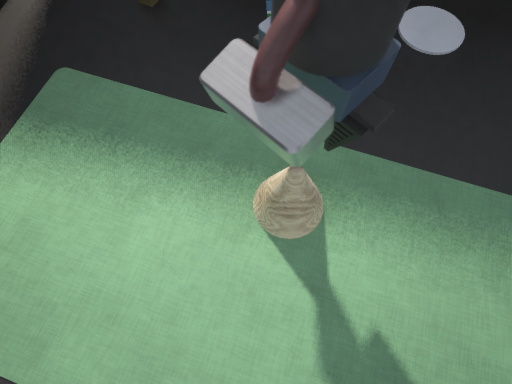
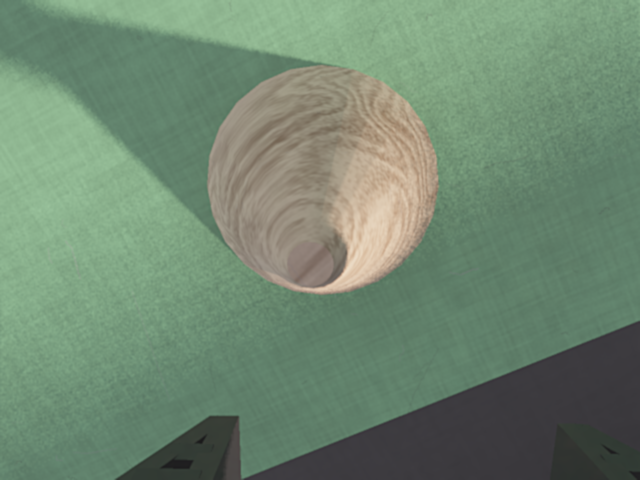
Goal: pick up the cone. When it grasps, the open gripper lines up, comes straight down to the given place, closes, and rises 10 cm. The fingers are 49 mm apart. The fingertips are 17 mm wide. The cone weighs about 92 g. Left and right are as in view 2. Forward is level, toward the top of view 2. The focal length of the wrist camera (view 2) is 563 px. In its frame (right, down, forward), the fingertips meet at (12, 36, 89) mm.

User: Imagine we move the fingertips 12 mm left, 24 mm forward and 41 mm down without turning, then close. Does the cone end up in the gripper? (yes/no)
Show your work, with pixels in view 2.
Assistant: Open fingertips: (213, 248) and (438, 252)
Their height above the table: 70 mm
Way in: clear.
The fingers overlap it by 16 mm from their tips.
Width at the pads: 21 mm
Once gripped, the pads press on it about 20° from head-on.
Weight: about 92 g
Center of mass: (320, 200), 1 mm horizontally from the middle of where it's gripped
The pads can hold that.
Answer: yes

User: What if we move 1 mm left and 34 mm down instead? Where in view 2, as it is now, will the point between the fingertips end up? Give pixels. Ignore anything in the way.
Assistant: (376, 363)
